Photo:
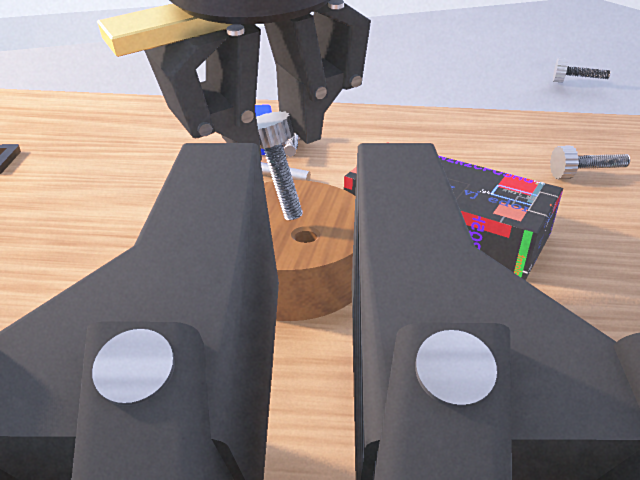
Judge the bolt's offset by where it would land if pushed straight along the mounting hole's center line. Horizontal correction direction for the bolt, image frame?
right
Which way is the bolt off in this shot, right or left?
It's off to the left.
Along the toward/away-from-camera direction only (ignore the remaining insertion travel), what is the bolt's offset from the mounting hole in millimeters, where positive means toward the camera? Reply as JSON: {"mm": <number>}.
{"mm": -5.6}
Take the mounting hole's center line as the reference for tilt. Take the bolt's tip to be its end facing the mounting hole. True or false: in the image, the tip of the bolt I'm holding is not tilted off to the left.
True
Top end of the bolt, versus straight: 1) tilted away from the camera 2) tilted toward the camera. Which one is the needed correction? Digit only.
2
